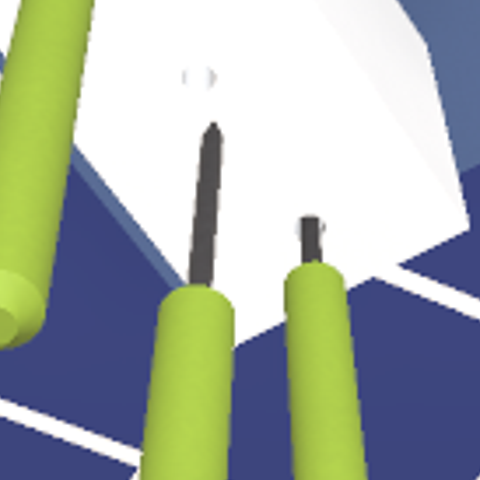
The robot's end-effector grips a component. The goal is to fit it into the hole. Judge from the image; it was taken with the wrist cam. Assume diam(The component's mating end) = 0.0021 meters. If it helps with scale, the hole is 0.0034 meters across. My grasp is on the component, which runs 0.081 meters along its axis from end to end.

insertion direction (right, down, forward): [0.01, -0.43, 0.90]
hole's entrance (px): (198, 78)
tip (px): (213, 121)
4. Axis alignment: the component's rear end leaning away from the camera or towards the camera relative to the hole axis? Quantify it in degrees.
away, 0.2 degrees
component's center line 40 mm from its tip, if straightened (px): (211, 403)
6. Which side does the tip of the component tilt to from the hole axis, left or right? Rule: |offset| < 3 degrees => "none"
none
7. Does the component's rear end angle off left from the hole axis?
yes
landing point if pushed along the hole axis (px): (214, 87)
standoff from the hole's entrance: 7 mm
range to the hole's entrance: 16.1 cm
